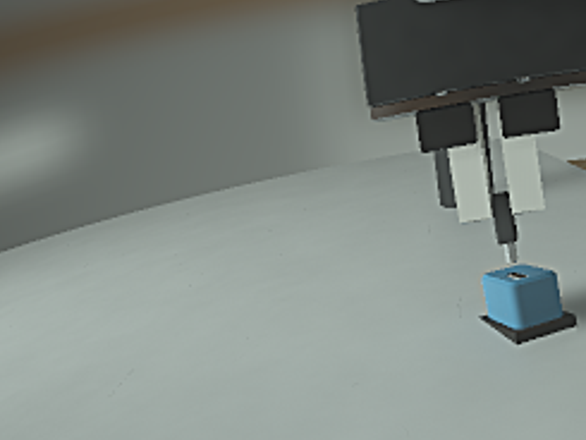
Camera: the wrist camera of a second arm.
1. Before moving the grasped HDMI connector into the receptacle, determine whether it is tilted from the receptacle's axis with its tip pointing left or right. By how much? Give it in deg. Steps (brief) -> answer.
Tip at (512,261)
30 mm back along its center line: (499,193)
If it were straight, that would be at (501,193)
The difference has a component of 1.2 px left
At about 2.31 px/mm, that's 1.2 / 2.31 = 0.5 mm
Its back end leans asin(0.5 / 30) = 1° that way, so its tip points right
=> 1° right

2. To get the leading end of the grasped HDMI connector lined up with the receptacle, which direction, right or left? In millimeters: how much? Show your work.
Tip at (512,261), receptacle at (515,275)
Gap along the axis ≈ 6.4 mm
Pushed straight in, it lands at (514,275)
Its miss has a component of 0.8 px left
Scale that way ≈ 2.27 px/mm
Offset = 0.8 / 2.27 = 0.4 mm
=> 0.4 mm right

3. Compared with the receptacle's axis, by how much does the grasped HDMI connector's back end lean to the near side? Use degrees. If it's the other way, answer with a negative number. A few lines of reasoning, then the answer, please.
If it were straight, the grasped HDMI connector would be seen about 80° from end-on
It's seen about 83° from end-on
Its back end leans 83 - 80 = 3° to the far side, so its tip points to the near side
=> -3
